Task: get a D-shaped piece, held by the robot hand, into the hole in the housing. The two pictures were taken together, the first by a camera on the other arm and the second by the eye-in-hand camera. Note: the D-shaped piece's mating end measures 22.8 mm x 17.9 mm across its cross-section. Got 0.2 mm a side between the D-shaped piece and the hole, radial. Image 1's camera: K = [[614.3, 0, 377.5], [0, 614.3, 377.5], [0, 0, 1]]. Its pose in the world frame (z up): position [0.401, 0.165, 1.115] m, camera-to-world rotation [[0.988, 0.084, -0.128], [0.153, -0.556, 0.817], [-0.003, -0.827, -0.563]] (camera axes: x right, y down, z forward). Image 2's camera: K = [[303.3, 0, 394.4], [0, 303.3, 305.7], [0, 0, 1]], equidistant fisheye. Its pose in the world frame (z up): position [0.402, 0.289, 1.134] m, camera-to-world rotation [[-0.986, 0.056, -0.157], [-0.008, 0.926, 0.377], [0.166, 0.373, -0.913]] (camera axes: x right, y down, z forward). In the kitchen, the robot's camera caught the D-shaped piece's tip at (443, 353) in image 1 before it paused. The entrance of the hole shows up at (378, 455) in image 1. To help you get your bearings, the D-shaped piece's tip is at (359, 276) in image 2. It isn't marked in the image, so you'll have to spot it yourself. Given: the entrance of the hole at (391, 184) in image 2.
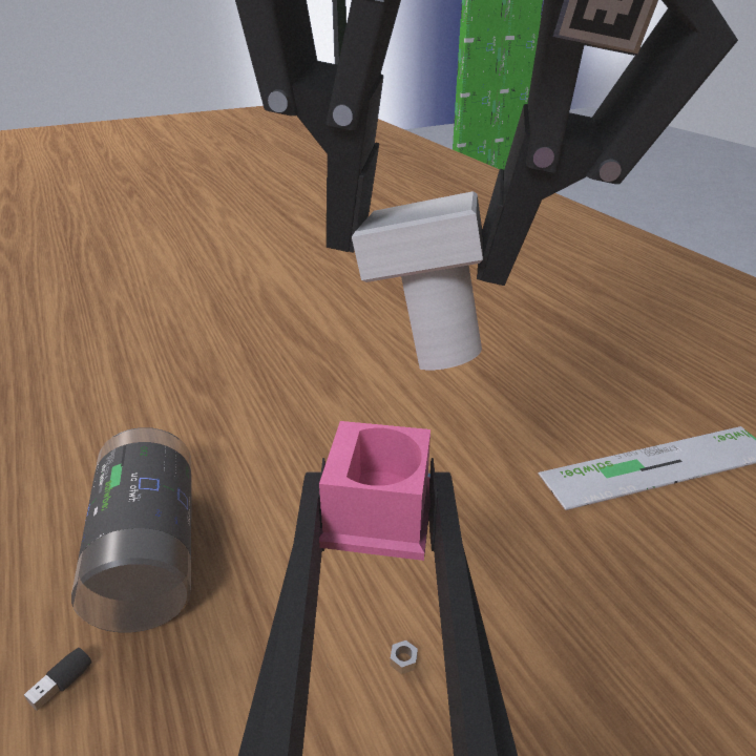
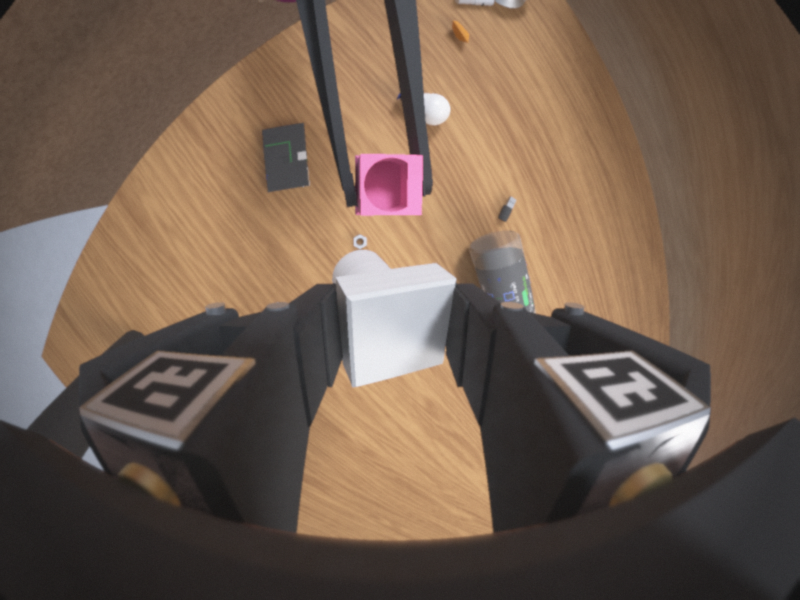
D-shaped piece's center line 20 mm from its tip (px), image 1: (432, 290)
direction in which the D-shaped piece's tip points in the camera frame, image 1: [0.21, 0.90, 0.39]
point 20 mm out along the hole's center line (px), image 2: (400, 184)
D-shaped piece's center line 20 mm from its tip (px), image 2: (376, 300)
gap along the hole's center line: 11 mm
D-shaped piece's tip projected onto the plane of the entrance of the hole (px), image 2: (358, 269)
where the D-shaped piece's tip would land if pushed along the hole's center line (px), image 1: (441, 383)
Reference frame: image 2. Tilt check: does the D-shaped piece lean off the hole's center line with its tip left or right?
left
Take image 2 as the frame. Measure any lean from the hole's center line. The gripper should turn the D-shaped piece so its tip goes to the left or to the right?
So the tip goes to the right.
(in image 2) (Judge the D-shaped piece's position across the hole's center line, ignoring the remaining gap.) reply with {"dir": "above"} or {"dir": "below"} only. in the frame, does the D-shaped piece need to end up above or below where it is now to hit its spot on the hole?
{"dir": "above"}
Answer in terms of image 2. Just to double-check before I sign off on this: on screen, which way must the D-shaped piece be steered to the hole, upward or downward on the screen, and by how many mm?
Upward, 36 mm
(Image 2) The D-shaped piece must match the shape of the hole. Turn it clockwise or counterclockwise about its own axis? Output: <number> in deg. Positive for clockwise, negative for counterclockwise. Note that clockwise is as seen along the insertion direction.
+1
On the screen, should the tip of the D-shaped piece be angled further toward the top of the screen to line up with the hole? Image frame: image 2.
No
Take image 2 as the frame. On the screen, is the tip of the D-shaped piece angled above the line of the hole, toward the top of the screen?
Yes
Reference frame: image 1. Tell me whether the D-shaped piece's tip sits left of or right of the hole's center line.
right
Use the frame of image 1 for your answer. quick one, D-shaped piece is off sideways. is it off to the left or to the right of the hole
to the right
